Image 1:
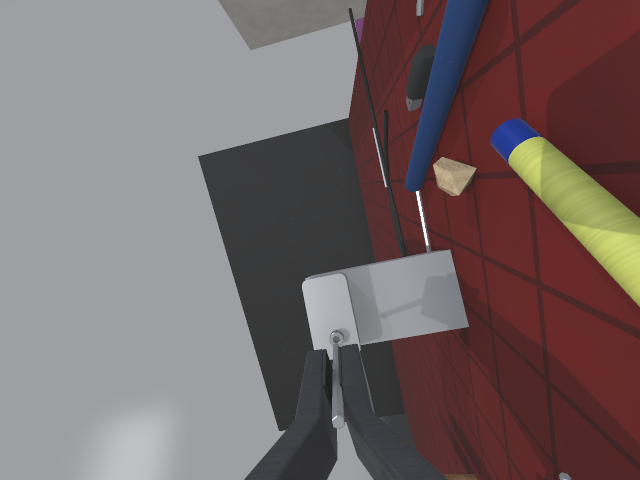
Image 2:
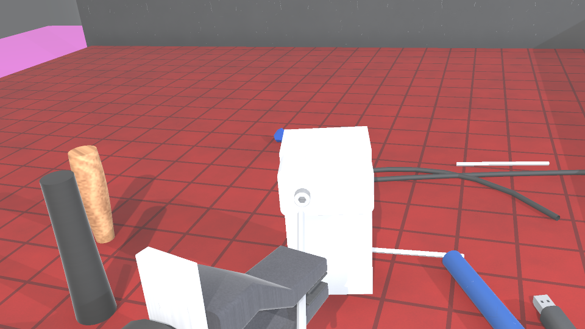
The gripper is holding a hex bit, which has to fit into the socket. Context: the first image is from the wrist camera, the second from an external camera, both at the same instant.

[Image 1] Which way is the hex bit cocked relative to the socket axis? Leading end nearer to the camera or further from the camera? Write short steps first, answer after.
If it were straight, the hex bit would be seen about 17° from end-on
It's seen about 13° from end-on
Its tail end leans 17 - 13 = 4° nearer to the camera, so its leading end points further from the camera
Answer: further
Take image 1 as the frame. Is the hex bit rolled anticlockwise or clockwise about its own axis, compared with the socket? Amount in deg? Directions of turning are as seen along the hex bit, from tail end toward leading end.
Hard to tell from this view: somewhere between 26 degrees clockwise and 13 degrees anticlockwise. A closer look or another angle would help.
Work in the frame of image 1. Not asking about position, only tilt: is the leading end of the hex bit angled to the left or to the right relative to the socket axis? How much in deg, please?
left, 3 degrees
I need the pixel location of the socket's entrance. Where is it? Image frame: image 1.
(336,339)
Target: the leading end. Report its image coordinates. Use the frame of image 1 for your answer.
(336,345)
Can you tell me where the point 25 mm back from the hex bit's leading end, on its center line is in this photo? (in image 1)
(336,359)
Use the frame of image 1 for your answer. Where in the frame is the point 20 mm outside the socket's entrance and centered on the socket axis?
(334,350)
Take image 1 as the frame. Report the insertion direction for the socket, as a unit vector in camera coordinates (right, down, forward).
[0.12, 0.07, 0.99]
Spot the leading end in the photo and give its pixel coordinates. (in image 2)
(301,212)
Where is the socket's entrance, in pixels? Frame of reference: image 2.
(302,200)
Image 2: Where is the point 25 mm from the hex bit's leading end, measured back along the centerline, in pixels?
(301,244)
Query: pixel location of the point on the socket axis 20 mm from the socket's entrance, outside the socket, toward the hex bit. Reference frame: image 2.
(300,220)
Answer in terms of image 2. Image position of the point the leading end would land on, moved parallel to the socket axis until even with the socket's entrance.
(302,201)
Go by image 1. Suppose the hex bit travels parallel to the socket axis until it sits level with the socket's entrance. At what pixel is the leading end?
(337,339)
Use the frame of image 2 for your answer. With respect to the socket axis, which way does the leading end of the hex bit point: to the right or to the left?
left
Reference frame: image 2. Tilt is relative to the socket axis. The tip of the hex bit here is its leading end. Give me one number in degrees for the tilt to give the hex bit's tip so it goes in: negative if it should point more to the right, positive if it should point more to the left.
-3°
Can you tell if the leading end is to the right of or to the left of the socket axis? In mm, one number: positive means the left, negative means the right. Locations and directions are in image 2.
-0.1
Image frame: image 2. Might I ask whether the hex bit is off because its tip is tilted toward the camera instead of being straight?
Yes
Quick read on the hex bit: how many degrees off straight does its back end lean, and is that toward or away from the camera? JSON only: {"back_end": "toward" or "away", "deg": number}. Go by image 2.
{"back_end": "away", "deg": 4}
